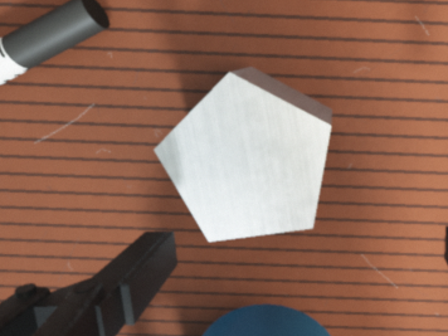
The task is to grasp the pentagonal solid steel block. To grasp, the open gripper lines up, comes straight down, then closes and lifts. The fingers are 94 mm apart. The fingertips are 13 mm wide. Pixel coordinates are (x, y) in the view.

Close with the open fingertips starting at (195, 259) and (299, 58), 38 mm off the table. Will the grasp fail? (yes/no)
no
